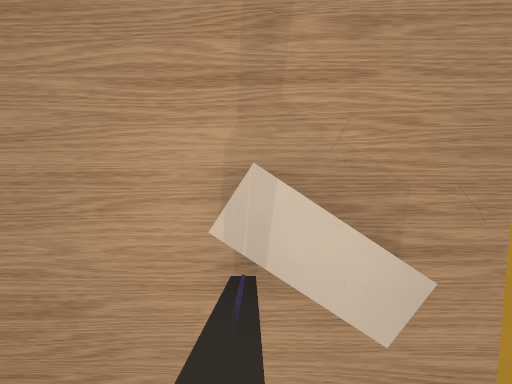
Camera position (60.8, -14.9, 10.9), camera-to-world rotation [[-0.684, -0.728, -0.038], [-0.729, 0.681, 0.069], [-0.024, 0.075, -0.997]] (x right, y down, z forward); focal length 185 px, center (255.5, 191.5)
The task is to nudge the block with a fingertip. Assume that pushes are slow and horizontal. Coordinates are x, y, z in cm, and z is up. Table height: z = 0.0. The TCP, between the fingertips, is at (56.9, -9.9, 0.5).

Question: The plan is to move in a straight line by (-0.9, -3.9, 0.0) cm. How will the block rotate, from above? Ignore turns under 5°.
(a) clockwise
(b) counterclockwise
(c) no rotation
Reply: c
